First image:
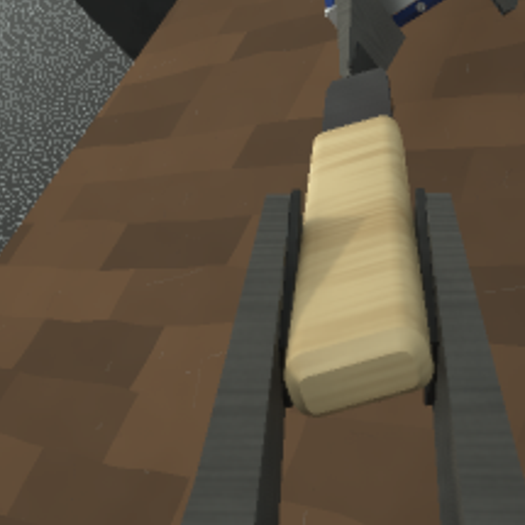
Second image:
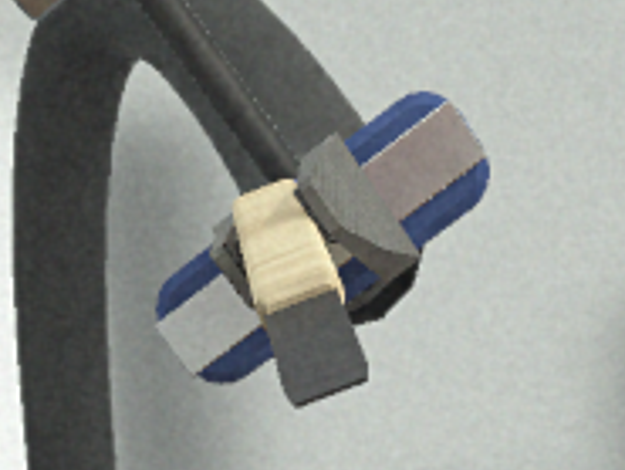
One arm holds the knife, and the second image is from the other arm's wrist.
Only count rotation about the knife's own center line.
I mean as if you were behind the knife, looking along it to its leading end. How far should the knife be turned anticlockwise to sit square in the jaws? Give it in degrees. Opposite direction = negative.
-16.4
